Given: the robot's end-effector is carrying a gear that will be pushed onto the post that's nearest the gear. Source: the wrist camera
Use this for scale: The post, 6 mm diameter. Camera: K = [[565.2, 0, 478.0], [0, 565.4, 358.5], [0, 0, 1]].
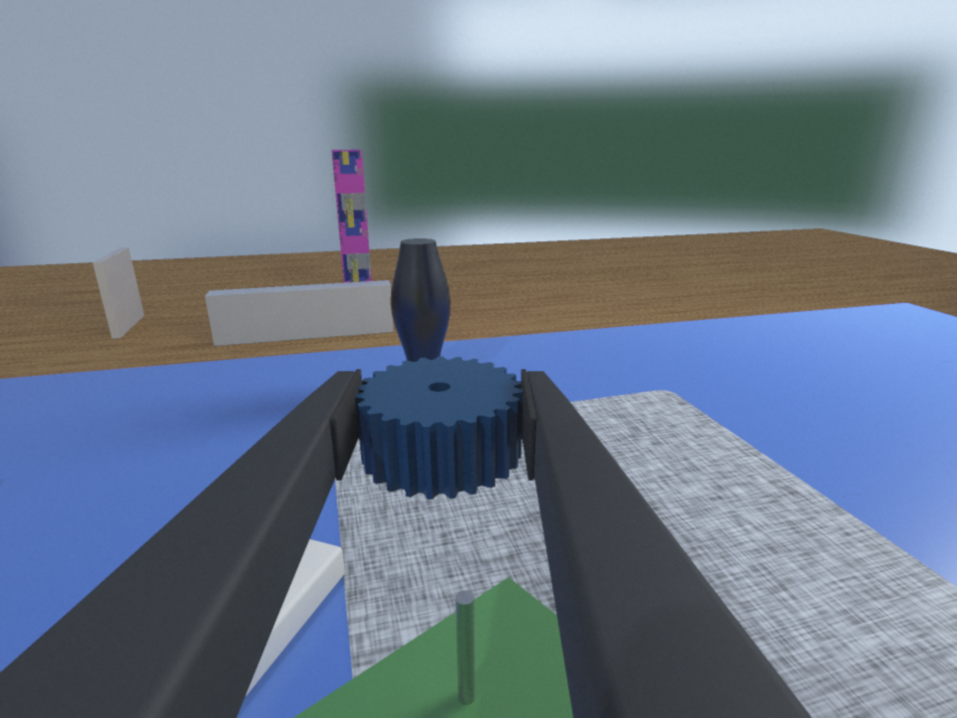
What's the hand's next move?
Shift the gear 5.7 mm right and 2.6 mm to the near side. Then push it straight on.
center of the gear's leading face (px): (442, 452)
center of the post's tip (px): (464, 597)
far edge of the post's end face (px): (464, 590)
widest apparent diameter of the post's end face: 19 px
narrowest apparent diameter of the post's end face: 14 px
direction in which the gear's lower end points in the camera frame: [0.01, 0.93, 0.37]
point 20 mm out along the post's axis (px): (463, 545)
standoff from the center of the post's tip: 51.0 mm
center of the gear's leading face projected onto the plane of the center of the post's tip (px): (446, 591)
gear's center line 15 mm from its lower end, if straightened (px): (440, 404)
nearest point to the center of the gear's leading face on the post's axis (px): (462, 456)
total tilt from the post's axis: 1°
